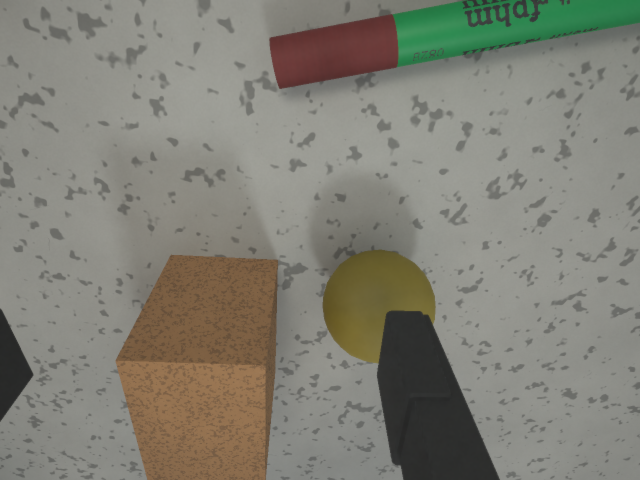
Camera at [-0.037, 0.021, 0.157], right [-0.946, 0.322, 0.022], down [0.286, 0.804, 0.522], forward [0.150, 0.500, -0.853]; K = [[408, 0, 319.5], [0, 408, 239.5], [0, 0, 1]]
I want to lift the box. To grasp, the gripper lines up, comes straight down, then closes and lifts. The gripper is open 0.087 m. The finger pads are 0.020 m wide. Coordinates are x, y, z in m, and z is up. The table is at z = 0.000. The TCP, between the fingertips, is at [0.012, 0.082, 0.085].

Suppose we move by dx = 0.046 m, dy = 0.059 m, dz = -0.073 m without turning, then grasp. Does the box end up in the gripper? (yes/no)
yes
